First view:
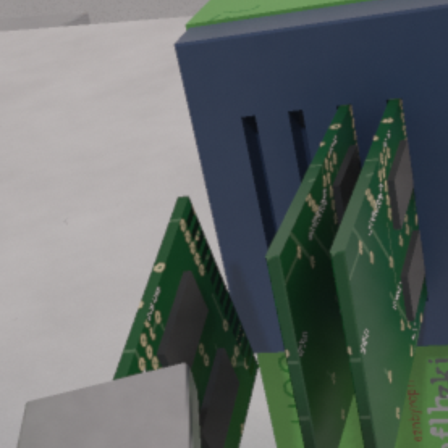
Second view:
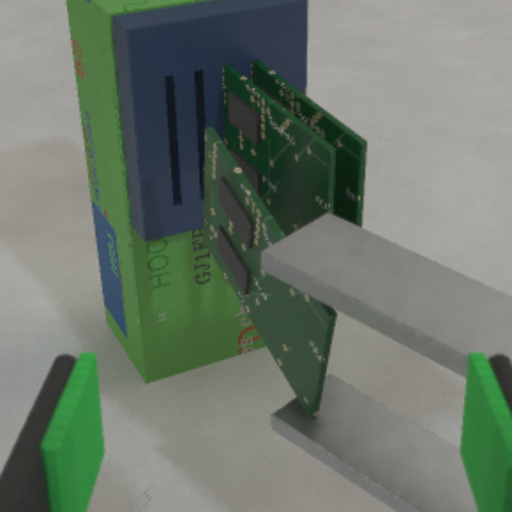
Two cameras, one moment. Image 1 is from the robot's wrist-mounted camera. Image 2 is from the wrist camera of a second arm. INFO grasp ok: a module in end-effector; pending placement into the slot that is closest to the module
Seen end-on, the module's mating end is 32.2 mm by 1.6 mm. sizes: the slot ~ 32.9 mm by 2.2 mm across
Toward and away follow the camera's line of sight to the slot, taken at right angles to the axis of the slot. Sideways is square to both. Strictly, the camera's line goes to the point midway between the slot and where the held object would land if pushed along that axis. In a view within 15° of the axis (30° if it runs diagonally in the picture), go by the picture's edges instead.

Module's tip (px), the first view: [221, 285]
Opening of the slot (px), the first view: [268, 216]
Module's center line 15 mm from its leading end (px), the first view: [198, 363]
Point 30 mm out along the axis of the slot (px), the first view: [219, 310]
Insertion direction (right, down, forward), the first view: [0.28, -0.50, 0.82]
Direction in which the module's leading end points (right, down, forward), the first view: [0.22, -0.70, 0.68]
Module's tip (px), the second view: [206, 185]
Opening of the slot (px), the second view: [173, 143]
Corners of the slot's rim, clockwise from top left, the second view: [164, 76], [173, 74], [181, 204], [173, 206]
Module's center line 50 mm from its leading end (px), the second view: [312, 354]
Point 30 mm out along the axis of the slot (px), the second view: [228, 198]
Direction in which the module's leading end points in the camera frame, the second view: [-0.44, -0.72, 0.54]
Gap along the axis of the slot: 22.7 mm
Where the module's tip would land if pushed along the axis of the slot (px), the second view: [167, 144]
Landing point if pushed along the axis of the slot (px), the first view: [257, 217]
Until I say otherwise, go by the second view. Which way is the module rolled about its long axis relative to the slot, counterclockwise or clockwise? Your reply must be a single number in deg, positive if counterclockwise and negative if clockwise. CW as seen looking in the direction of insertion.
3
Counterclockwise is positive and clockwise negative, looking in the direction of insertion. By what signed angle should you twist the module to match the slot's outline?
-3°
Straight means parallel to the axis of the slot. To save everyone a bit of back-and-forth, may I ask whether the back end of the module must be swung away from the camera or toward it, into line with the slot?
Toward
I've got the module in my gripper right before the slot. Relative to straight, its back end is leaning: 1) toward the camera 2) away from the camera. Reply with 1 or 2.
2
